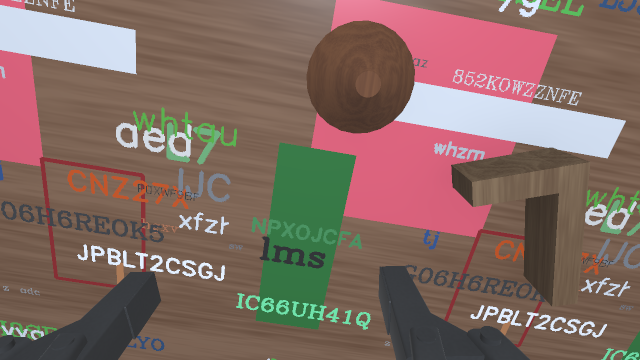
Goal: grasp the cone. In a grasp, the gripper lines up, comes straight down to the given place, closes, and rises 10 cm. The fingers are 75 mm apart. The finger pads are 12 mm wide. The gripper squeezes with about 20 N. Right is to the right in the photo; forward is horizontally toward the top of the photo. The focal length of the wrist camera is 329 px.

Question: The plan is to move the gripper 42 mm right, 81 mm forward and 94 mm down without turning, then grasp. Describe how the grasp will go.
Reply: A finger catches its edge, and pushes it aside.

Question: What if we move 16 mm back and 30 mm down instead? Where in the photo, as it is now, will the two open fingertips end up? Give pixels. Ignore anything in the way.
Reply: [196, 273] and [365, 269]

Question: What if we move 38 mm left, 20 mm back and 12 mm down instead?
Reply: [84, 308] and [273, 305]

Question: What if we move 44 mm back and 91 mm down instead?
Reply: [235, 251] and [352, 248]

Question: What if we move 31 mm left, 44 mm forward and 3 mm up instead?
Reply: [21, 166] and [280, 158]
